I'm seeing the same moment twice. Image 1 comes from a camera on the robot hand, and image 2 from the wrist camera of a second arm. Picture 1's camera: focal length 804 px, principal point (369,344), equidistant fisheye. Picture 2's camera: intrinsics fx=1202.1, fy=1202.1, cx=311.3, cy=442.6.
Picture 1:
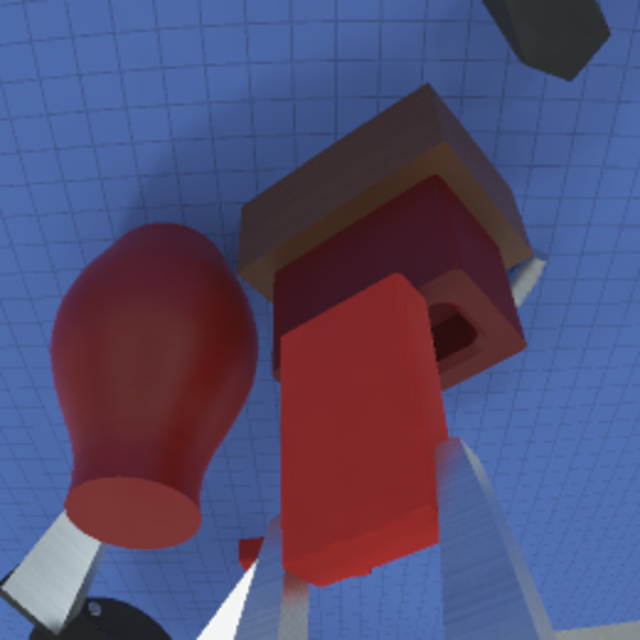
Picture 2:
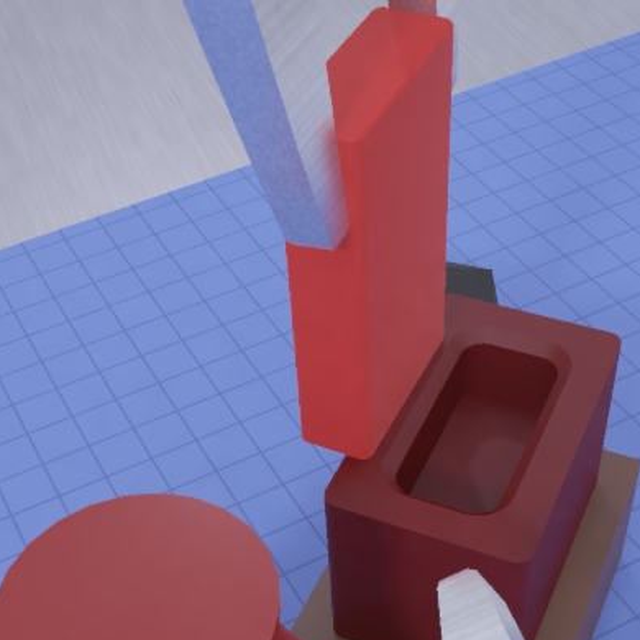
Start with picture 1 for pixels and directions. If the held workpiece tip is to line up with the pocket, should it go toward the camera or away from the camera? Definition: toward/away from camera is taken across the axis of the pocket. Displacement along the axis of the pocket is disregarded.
Away
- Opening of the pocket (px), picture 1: (399,360)
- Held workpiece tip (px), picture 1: (352,320)
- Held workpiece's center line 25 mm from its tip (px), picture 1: (359,412)
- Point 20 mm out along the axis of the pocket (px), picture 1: (408,431)
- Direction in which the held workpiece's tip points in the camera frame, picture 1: [-0.07, -0.73, 0.68]
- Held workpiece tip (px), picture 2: (375,386)
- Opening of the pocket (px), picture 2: (480,413)
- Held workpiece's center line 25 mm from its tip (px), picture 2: (372,259)
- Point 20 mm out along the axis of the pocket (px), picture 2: (487,314)
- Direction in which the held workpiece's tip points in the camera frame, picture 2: [0.05, 0.69, 0.73]
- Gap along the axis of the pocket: 0.1 mm
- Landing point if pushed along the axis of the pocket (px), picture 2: (375,386)
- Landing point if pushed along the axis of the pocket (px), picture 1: (352,319)

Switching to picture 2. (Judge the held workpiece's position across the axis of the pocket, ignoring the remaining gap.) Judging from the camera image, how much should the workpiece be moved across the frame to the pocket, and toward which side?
16.4 mm toward the right
